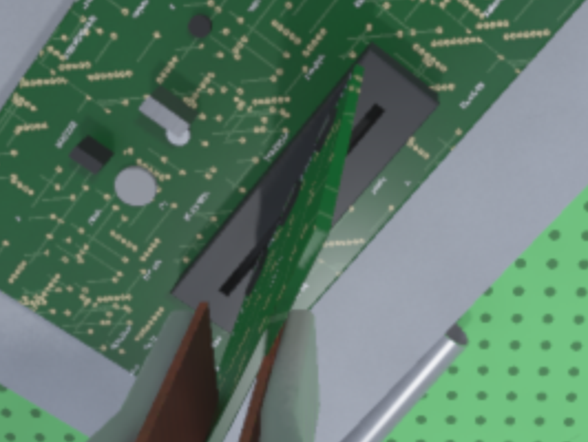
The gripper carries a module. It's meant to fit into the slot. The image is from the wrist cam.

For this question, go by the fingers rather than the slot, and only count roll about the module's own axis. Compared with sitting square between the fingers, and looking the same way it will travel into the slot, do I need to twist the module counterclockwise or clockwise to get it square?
counterclockwise
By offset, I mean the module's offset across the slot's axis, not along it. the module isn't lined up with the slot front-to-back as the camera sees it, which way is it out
forward, toward the camera
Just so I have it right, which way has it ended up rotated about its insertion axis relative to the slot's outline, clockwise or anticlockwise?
Anticlockwise
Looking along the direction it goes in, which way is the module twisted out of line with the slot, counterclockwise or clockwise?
It's twisted 13° counterclockwise out of line.
